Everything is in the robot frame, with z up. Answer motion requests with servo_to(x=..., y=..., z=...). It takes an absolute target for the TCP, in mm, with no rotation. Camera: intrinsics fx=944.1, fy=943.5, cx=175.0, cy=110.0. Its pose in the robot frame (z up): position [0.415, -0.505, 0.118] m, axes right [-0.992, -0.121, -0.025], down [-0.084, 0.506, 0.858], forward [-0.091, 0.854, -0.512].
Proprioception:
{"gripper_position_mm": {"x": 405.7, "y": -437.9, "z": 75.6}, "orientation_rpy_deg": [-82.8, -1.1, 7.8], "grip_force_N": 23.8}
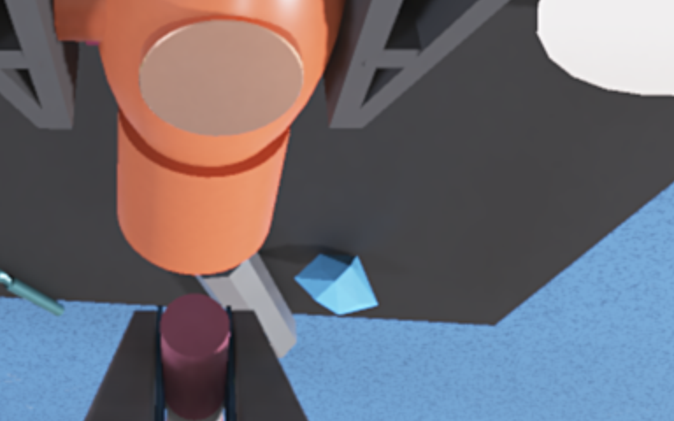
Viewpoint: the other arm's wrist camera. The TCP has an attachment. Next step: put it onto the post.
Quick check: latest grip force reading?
23.8 N
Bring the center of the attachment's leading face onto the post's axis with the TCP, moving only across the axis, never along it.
servo_to(x=405.5, y=-437.6, z=73.4)
